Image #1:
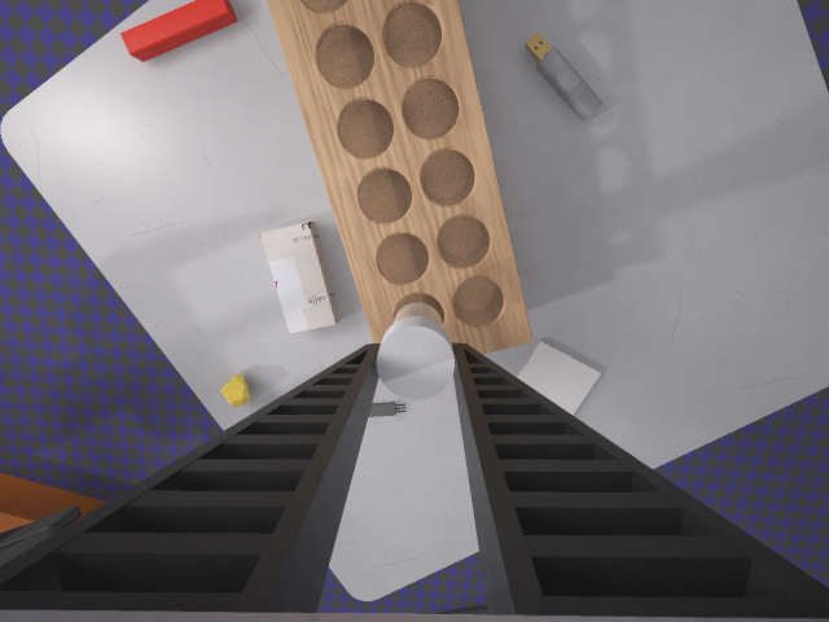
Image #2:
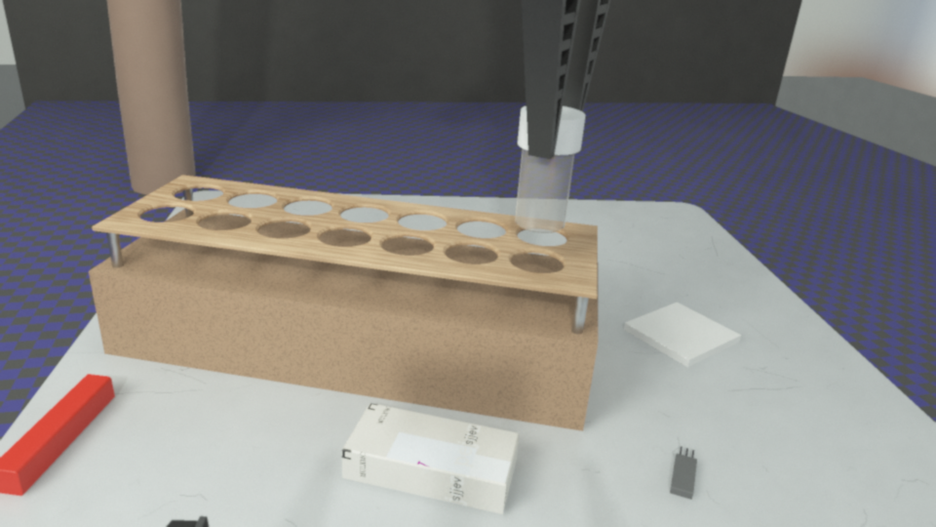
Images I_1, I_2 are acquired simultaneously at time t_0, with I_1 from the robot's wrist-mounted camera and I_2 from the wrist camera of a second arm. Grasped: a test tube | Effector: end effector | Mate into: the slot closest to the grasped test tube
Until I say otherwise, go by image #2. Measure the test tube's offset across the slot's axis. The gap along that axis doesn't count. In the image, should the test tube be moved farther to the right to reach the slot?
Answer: Yes

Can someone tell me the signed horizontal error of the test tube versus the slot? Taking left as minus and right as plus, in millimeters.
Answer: -0.9 mm

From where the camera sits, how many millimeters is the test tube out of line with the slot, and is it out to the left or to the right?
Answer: 0.9 mm, to the left
